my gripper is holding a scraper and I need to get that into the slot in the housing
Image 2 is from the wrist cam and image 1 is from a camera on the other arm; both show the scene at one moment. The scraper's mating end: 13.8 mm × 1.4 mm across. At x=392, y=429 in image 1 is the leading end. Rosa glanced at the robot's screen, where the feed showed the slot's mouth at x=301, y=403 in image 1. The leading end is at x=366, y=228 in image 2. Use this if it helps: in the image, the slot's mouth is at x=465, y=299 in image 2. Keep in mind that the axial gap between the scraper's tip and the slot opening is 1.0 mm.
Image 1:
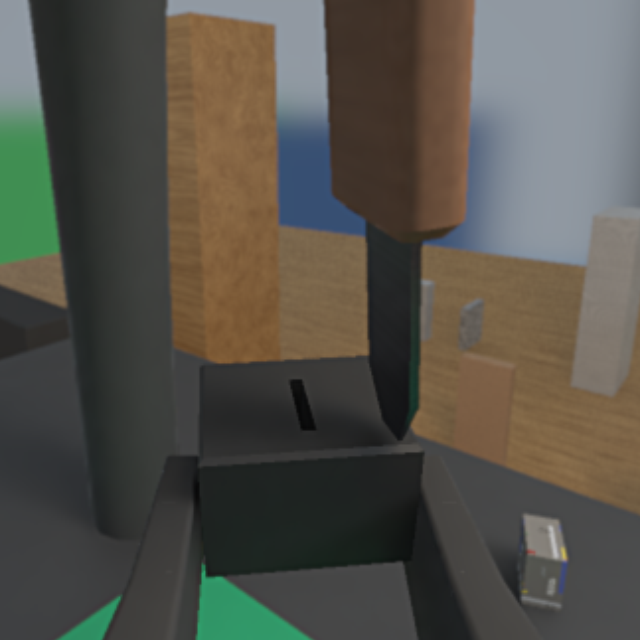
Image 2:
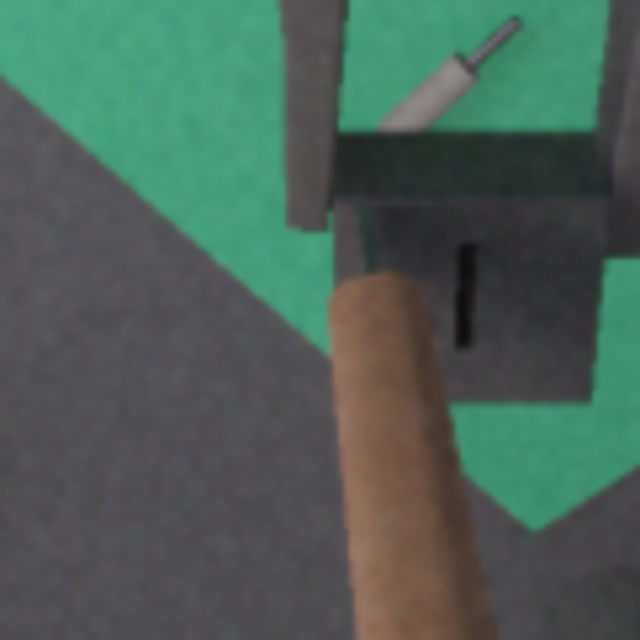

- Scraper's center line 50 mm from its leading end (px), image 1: x=390, y=68
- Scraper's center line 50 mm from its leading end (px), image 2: x=402, y=467
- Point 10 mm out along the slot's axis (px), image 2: x=469, y=340
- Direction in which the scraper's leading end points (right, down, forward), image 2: [-0.06, -0.54, 0.84]
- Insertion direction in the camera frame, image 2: [0.01, -0.54, 0.84]
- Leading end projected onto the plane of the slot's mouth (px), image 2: x=366, y=224
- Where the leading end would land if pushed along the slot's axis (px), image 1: x=391, y=435
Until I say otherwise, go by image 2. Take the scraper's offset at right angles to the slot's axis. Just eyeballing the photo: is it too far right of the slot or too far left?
It's too far left.
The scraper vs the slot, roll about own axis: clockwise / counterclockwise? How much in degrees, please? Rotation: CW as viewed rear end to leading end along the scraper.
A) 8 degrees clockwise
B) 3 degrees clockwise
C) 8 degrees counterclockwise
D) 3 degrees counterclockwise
C
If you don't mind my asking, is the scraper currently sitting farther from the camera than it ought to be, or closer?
closer
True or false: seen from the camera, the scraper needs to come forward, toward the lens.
False
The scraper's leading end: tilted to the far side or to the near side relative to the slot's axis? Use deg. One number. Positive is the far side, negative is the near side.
0
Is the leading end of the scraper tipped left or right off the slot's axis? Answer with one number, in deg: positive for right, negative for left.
-4
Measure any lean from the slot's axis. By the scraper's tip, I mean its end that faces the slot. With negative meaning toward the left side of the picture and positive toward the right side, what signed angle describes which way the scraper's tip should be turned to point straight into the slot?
+4°
